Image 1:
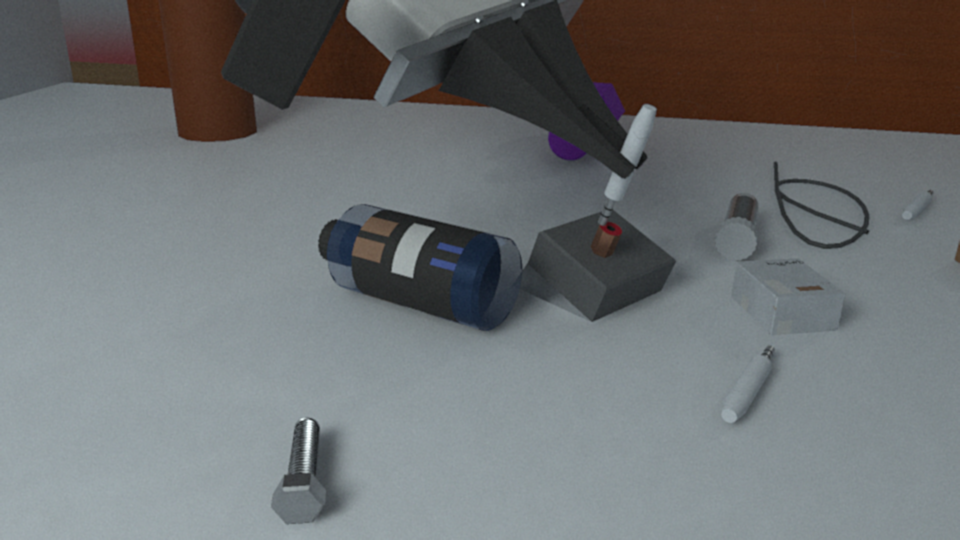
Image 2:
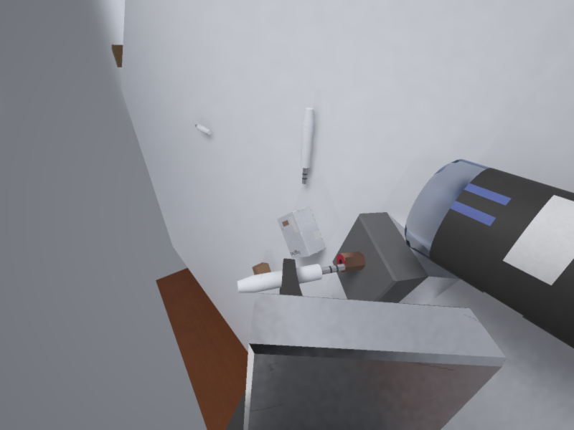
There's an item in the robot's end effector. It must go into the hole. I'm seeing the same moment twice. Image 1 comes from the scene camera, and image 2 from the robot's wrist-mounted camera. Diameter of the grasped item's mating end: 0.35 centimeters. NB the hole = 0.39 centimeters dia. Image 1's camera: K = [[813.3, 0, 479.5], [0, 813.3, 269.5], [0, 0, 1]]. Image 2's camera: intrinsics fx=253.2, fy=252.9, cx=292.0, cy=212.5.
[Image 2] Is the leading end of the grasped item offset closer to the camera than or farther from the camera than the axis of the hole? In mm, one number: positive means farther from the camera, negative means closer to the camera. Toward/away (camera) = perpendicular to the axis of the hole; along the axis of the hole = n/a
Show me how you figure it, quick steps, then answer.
Image 2: tip at [344, 266], hole at [340, 262]
Image 1: tip at [601, 224], hole at [610, 228]
Let g be the gap along the axis, d the offset away from image 2's camera, and s the offset downward in image 2
s ≈ 2.2 mm
In image 2 it looks -1.5 mm out along the axis: 0.89 g + 0.46 d = -1.5
In image 1 it looks -4.2 mm across the axis (right is positive): 0.85 d - 0.52 s = -4.2
Solving: g = 0.2 mm, d = -3.6 mm
Answer: -3.6

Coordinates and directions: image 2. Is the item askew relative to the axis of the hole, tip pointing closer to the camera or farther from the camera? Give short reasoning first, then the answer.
If it were straight, the item would be seen about 62° from end-on
It's seen about 63° from end-on
Its back end leans 63 - 62 = 1° farther from the camera, so its tip points closer to the camera
Answer: Closer
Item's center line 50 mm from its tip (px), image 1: [646, 115]
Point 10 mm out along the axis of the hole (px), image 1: [619, 209]
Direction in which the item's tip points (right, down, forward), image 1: [-0.26, 0.79, 0.56]
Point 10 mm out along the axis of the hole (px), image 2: [323, 264]
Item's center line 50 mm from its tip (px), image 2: [245, 285]
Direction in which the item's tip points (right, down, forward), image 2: [0.95, -0.11, 0.29]
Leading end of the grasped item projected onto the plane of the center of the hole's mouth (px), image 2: [344, 266]
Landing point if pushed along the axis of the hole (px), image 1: [601, 224]

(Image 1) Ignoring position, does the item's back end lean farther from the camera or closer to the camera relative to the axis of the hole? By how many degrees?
Farther, 4 degrees

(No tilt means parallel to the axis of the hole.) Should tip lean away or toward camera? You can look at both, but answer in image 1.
away
